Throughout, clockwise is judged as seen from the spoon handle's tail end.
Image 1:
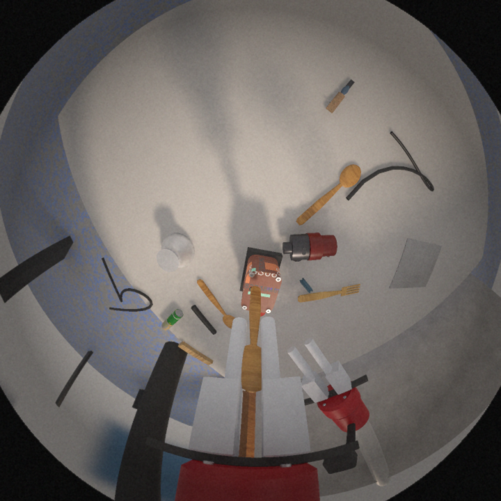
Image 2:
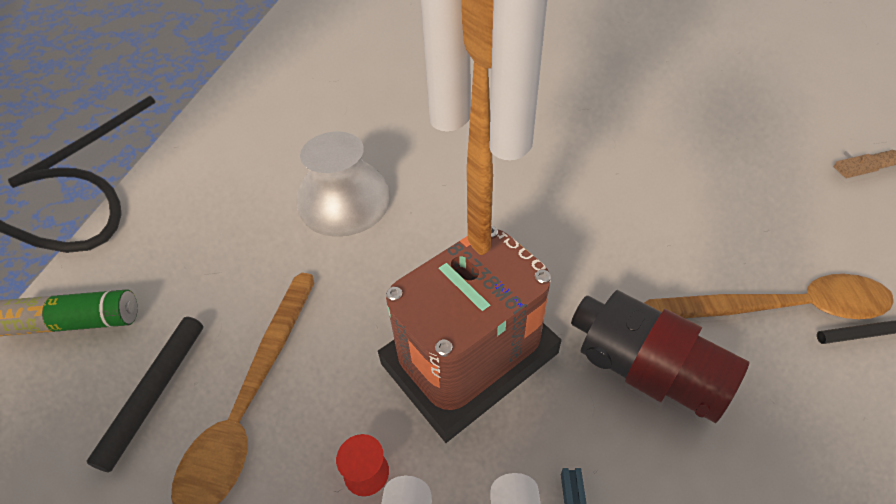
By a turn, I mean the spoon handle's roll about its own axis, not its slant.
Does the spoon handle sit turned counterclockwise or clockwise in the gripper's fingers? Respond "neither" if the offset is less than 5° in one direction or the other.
clockwise

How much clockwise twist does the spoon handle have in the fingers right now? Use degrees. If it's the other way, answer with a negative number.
16

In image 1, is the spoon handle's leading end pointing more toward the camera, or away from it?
away
